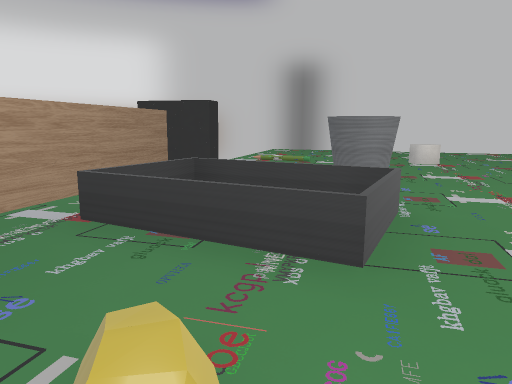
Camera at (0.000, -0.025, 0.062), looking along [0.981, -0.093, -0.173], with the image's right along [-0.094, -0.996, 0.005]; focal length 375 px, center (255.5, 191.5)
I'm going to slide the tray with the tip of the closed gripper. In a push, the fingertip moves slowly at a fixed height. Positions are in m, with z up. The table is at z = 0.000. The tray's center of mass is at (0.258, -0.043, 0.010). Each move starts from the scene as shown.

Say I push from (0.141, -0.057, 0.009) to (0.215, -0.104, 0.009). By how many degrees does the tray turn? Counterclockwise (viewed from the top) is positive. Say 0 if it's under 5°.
25

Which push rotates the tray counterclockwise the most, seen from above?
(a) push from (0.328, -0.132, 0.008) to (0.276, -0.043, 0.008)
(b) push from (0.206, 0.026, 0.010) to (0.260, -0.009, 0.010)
(a)

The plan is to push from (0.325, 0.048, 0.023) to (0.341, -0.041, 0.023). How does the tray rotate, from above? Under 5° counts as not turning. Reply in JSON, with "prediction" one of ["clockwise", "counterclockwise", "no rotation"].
{"prediction": "clockwise"}

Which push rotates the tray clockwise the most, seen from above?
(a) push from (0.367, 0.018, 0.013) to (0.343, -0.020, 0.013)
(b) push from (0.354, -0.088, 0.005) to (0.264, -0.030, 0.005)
(a)

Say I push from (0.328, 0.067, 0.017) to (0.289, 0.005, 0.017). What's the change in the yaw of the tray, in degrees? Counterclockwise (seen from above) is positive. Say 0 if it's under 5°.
0
